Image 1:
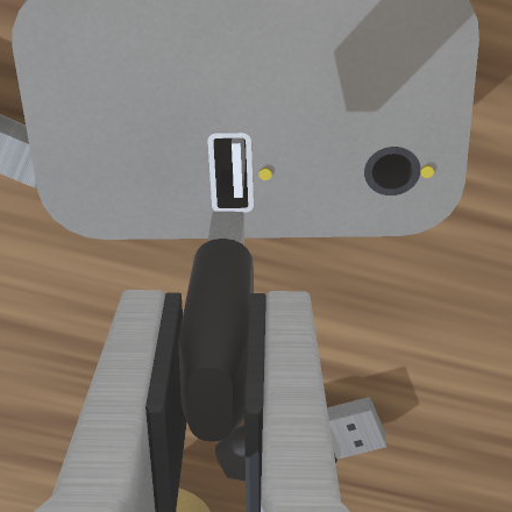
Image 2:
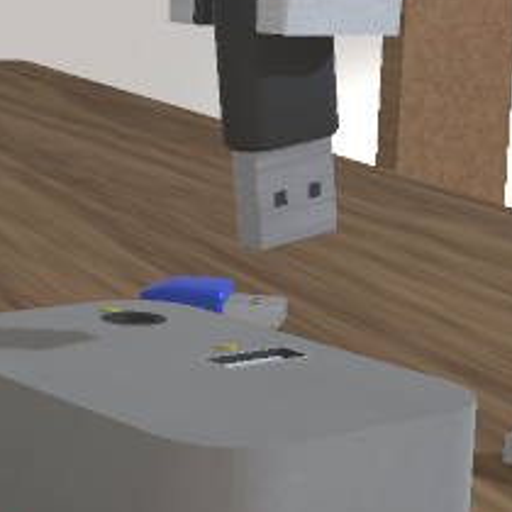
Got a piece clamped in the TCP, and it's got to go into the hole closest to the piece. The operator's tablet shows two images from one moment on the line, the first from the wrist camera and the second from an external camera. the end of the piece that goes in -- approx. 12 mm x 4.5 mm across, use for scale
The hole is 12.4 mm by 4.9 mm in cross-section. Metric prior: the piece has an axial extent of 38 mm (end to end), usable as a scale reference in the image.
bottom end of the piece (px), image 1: [228, 249]
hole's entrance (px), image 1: [231, 173]
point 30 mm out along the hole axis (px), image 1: [219, 292]
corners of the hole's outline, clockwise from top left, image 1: [213, 138], [245, 137], [248, 207], [217, 208]
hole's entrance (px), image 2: [256, 357]
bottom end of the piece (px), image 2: [288, 237]
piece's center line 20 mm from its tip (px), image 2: [277, 73]
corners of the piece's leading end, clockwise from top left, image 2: [237, 245], [314, 224], [338, 230], [261, 251]
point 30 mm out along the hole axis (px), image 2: [268, 106]
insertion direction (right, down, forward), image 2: [-0.05, 0.99, 0.14]
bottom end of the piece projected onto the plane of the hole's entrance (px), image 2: [282, 352]
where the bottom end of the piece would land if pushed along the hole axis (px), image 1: [233, 198]

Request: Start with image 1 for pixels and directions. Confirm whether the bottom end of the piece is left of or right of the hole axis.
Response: right

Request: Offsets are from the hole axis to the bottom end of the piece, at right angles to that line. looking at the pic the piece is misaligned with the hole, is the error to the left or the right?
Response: to the right

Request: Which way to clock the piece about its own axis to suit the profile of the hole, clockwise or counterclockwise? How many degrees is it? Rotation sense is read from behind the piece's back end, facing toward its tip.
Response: counterclockwise, 1.2°

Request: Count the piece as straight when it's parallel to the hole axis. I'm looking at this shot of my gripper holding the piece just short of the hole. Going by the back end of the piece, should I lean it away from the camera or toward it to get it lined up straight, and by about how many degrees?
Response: Away from the camera, 8.5°

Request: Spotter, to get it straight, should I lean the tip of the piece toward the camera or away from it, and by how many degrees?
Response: Toward the camera, 8.5°

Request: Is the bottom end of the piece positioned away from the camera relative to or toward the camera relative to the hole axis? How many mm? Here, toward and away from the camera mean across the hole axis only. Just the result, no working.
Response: away, 4.3 mm

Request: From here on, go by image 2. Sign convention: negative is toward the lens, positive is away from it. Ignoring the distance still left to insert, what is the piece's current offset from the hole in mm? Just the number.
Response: 3.0

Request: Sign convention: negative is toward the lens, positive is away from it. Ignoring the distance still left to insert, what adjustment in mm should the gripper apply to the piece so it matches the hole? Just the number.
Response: -3.0
